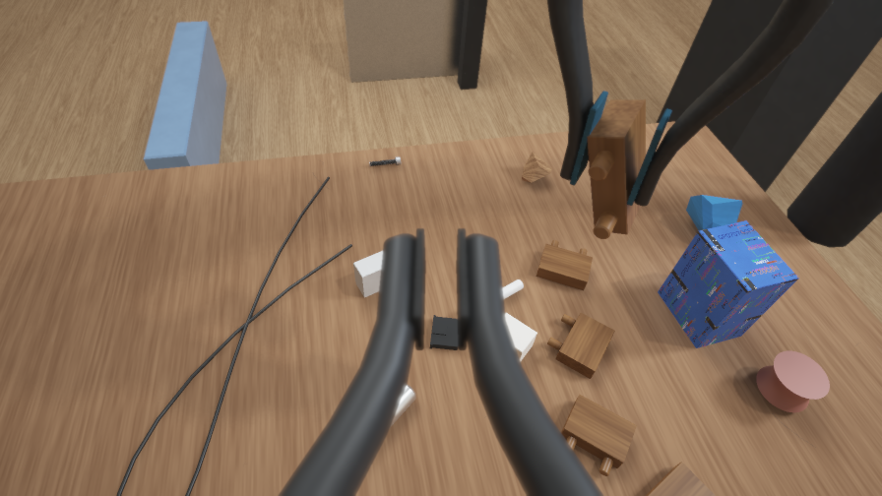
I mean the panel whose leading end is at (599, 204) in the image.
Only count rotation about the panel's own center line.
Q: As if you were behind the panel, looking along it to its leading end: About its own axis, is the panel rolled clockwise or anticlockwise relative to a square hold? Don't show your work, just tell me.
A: clockwise

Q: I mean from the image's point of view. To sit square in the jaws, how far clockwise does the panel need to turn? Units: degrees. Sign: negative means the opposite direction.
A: 18

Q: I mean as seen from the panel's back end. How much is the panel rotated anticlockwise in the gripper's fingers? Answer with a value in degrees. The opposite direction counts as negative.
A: -18

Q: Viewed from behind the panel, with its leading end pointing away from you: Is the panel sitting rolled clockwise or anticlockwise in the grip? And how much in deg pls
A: 18° clockwise
